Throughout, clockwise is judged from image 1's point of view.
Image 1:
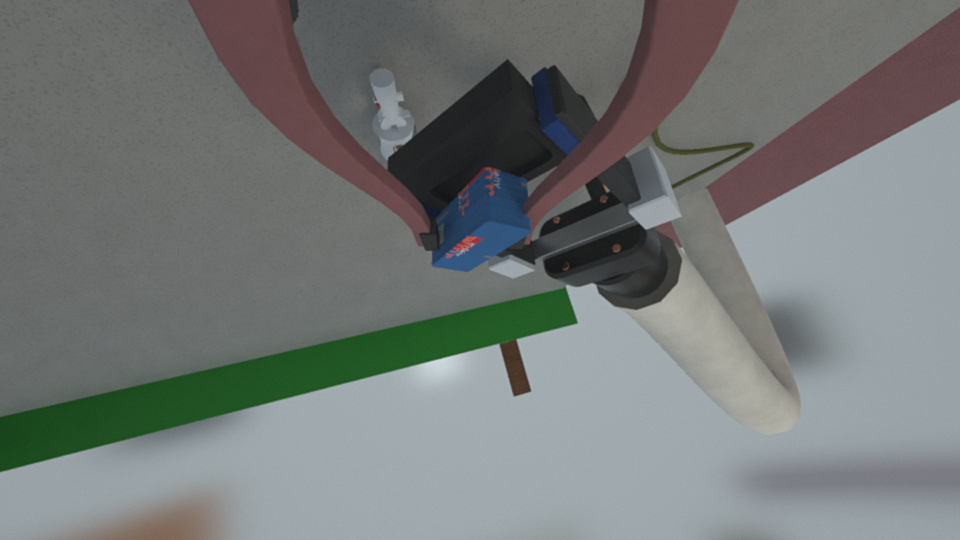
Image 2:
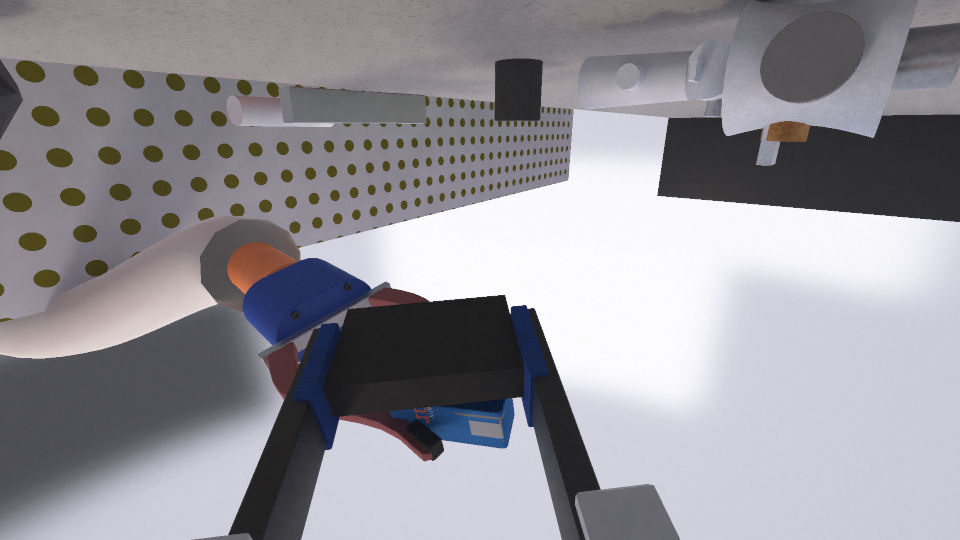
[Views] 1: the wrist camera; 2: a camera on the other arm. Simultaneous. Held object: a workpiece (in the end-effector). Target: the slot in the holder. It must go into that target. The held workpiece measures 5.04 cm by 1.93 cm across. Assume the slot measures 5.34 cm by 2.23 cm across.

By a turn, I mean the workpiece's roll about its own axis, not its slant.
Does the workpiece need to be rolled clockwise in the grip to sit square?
No
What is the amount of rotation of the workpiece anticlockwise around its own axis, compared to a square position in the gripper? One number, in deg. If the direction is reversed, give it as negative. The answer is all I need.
-29
